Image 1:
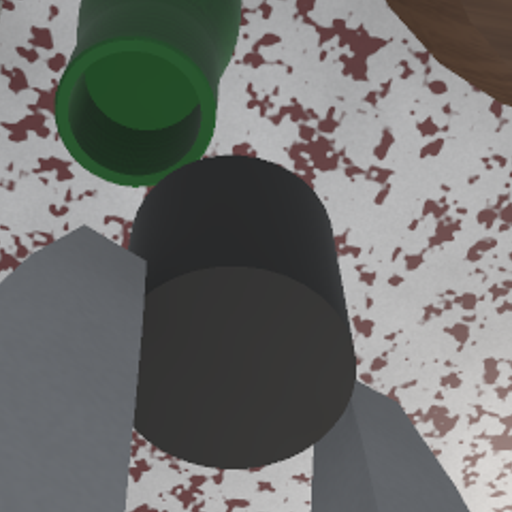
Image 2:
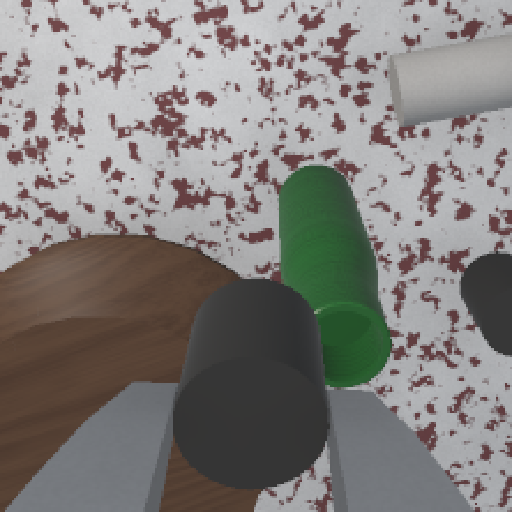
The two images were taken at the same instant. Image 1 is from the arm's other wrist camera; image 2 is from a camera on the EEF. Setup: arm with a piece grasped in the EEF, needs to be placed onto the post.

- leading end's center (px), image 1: (232, 247)
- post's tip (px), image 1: (134, 114)
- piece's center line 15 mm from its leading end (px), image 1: (232, 315)
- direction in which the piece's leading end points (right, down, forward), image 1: [-0.04, -0.26, 0.96]
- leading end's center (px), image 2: (256, 335)
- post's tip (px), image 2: (343, 347)
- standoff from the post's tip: 6.0 mm
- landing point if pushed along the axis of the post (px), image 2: (256, 319)
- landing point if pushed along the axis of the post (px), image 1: (232, 222)
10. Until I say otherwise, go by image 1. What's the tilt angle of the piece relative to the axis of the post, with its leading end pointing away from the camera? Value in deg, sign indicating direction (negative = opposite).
1
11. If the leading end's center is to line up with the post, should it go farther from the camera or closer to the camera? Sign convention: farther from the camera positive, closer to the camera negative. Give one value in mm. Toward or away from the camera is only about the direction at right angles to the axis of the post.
-11.8
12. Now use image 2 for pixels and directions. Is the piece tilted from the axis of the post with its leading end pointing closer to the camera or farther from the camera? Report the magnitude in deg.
1° closer
